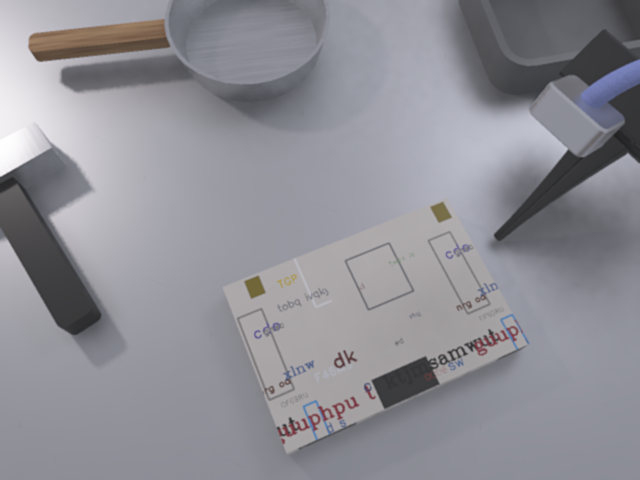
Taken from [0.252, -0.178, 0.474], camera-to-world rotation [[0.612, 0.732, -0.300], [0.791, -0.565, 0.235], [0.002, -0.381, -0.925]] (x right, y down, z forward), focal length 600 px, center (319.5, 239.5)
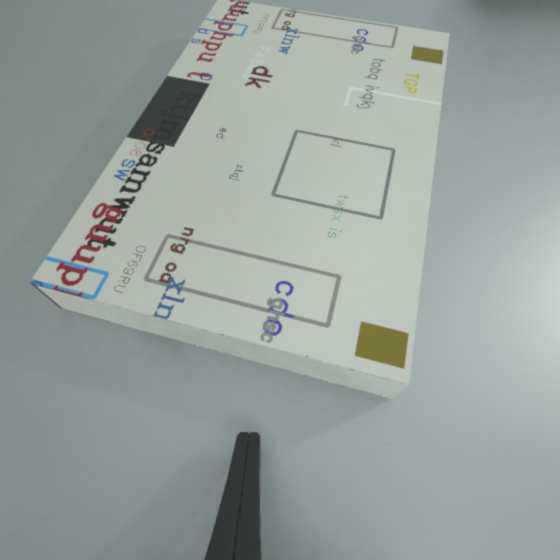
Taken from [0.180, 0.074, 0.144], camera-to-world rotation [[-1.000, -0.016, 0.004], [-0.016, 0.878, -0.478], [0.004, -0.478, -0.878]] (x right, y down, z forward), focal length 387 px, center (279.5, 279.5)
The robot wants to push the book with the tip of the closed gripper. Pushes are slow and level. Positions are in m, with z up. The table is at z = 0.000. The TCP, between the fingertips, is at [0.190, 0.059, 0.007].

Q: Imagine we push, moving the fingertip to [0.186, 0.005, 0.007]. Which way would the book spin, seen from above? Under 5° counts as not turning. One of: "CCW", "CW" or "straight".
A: straight

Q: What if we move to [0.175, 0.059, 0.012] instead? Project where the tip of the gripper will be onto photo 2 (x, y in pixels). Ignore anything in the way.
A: [296, 436]

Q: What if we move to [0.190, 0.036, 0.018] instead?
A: [250, 360]
